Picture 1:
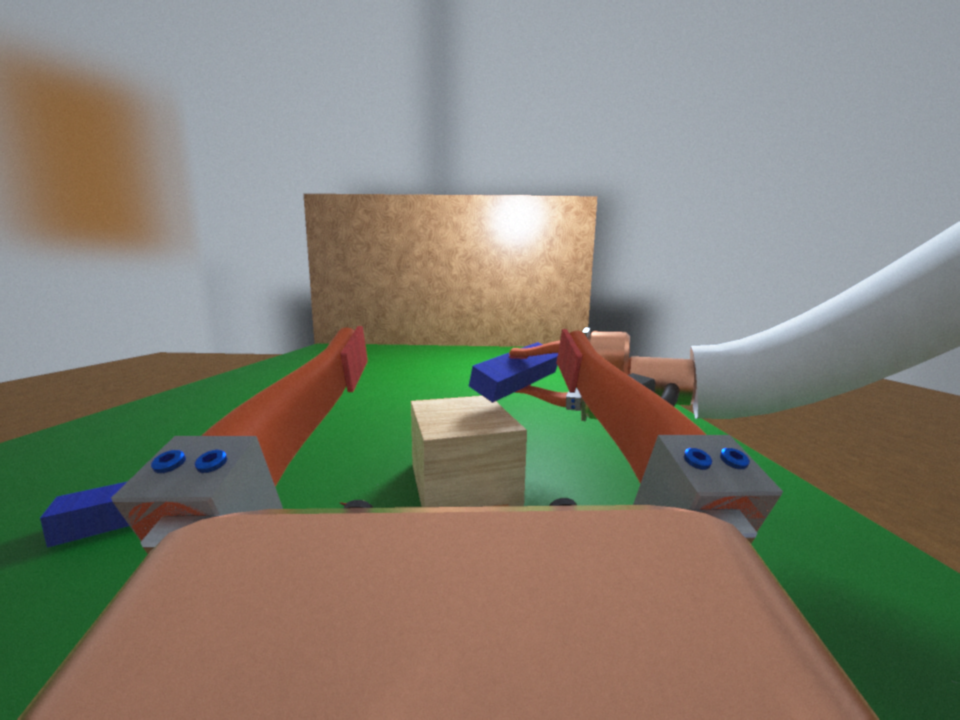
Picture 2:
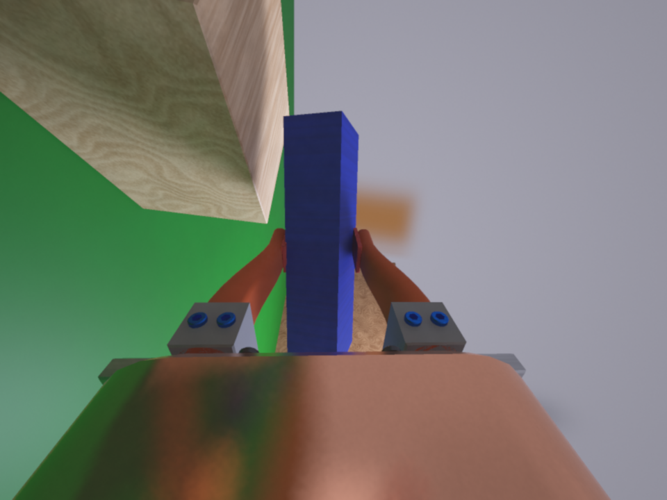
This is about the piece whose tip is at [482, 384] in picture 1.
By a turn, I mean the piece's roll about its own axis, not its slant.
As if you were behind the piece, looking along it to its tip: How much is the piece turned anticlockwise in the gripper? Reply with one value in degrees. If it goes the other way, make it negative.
19
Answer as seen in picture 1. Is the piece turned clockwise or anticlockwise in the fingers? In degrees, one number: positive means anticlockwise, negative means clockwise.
-19
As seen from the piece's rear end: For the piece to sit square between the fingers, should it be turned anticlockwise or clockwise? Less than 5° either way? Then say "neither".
Clockwise
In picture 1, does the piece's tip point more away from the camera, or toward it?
Toward
